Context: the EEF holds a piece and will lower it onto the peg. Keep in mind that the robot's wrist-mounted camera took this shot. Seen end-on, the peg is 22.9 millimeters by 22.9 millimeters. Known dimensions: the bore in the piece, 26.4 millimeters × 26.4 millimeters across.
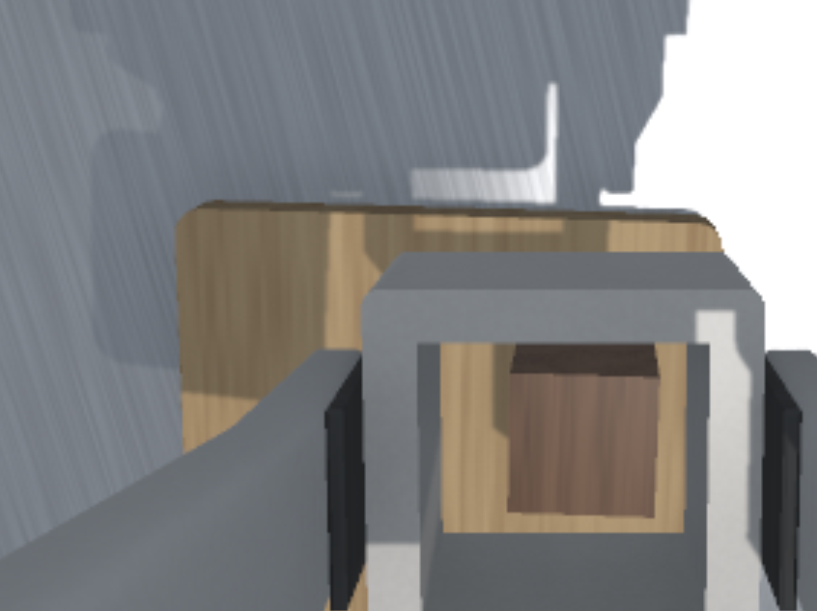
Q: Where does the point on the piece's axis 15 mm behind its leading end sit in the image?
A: [563, 468]
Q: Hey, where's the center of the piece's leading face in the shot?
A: [563, 416]
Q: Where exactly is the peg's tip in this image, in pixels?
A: [582, 446]
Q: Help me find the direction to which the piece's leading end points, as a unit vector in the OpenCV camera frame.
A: [0.00, -0.13, 0.99]
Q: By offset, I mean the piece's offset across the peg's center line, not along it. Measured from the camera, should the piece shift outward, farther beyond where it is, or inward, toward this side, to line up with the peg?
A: Outward
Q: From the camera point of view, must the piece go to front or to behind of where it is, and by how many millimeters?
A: To behind, 24 mm
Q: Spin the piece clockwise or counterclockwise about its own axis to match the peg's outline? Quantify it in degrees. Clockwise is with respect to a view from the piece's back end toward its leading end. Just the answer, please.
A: Clockwise, 1 deg
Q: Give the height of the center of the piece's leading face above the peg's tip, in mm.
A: 48 mm
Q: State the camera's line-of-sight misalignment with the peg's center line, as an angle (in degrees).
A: 23 deg
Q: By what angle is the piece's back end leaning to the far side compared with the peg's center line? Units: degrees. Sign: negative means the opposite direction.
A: -3
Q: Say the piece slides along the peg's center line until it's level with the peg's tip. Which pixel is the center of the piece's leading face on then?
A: [572, 294]
